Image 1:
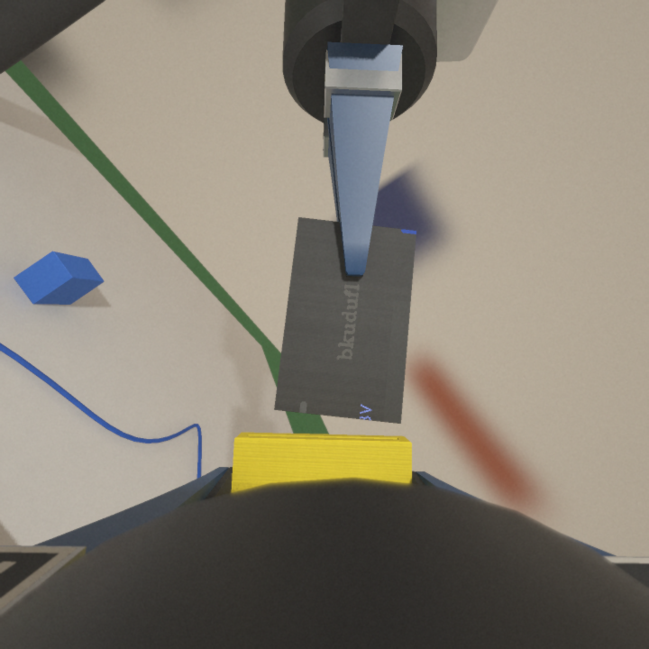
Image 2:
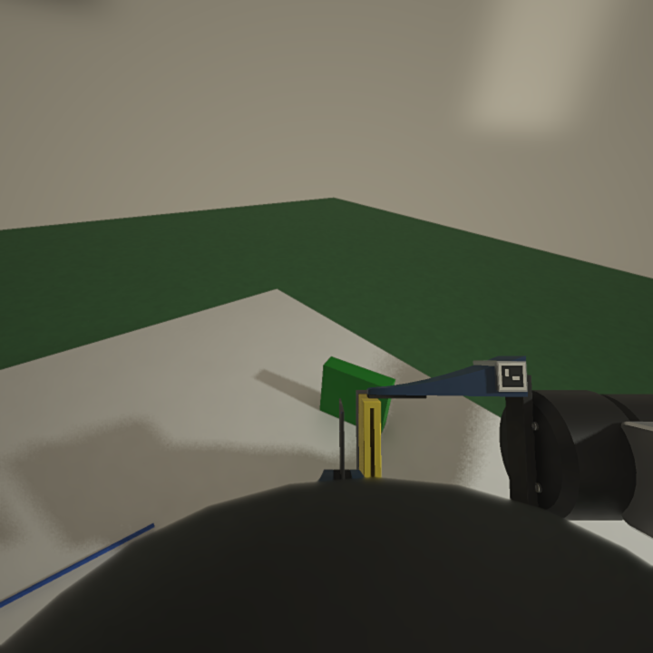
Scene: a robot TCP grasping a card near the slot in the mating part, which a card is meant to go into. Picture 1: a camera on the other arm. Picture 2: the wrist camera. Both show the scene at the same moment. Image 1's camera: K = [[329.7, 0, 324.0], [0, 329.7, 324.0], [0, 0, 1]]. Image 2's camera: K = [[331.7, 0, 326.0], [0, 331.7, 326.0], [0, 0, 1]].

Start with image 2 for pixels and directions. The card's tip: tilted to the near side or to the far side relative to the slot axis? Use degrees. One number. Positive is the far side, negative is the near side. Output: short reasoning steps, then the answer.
Tip at (340, 449)
50 mm back along its center line: (341, 474)
If it were straight, that would be at (342, 485)
The difference has a component of 10.8 px to the near side
At about 2.63 px/mm, that's 10.8 / 2.63 = 4.1 mm
Its back end leans asin(4.1 / 50) = 5° that way, so its tip points to the far side
=> 5

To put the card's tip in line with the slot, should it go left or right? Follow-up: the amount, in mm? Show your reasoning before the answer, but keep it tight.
Tip at (340, 449), slot at (372, 458)
Gap along the axis ≈ 4.4 mm
Pushed straight in, it lands at (340, 447)
Its miss has a component of 28.9 px left
Scale that way ≈ 1.8 px/mm
Offset = 28.9 / 1.8 = 16.1 mm
=> right, 16.1 mm

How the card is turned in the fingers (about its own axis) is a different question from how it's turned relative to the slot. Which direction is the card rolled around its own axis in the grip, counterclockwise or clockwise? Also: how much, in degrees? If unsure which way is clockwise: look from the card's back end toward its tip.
0°

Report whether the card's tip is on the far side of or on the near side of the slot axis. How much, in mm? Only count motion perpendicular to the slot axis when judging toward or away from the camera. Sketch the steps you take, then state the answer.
Image 2: tip at (340, 449), slot at (372, 458)
Image 1: tip at (337, 416), slot at (323, 436)
Let g be the gap along the axis, d the offset away from image 2's camera, and s the offset to the right in image 2
s ≈ -16.1 mm
In image 2 it looks -10.3 mm out along the axis: 0.31 g + 0.94 d + 0.12 s = -10.3
In image 1 it looks 8.2 mm out along the axis: 0.98 g - 0.05 d - 0.21 s = 8.2
Solving: g = 4.4 mm, d = -10.3 mm
=> near side, 10.3 mm
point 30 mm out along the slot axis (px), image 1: (325, 354)
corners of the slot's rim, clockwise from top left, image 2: (369, 408), (374, 408), (375, 511), (370, 511)
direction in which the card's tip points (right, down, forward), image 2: [0.03, 0.17, 0.99]
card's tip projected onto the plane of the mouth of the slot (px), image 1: (337, 427)

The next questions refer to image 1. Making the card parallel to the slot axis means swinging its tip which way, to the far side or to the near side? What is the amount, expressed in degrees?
far side, 1°

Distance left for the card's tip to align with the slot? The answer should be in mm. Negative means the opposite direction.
5.4

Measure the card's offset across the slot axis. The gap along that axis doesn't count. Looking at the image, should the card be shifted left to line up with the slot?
Yes
